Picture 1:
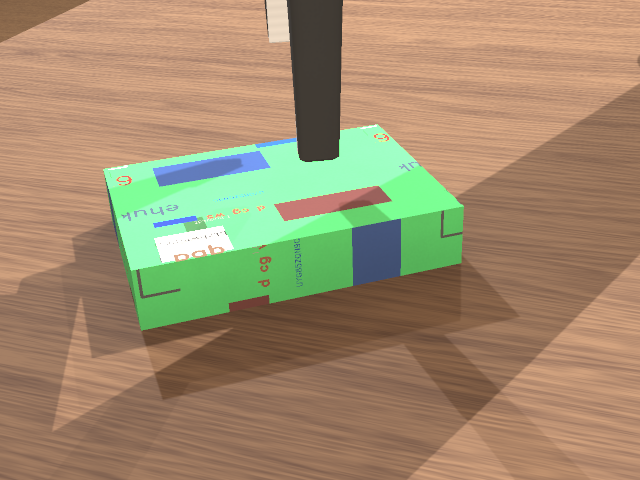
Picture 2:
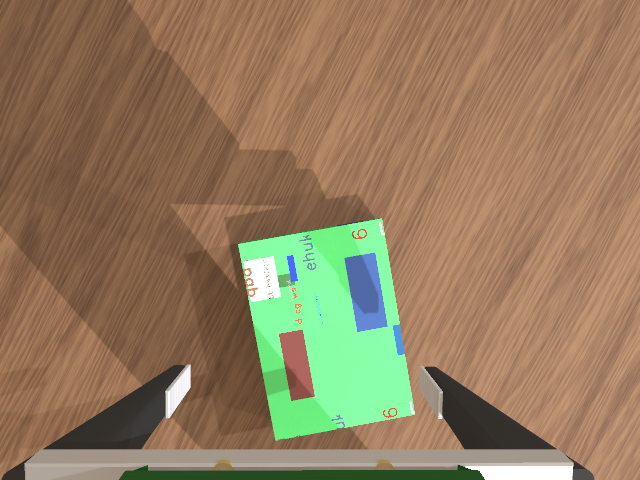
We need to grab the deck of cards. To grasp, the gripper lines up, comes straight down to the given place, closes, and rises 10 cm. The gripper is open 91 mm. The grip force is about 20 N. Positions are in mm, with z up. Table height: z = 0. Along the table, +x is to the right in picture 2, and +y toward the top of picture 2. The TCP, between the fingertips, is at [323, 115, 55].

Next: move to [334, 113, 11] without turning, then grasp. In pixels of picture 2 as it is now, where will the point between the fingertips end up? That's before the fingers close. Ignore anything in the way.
[327, 346]

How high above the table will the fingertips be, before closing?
11 mm

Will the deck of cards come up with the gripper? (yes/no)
yes

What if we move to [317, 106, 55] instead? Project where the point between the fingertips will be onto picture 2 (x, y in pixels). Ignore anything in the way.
[288, 398]

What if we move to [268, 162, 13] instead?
[194, 250]

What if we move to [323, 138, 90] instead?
[304, 346]

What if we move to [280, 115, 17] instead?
[217, 347]

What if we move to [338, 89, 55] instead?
[342, 438]

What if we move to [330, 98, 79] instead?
[325, 452]

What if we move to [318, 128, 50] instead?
[291, 341]

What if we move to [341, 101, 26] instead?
[343, 381]
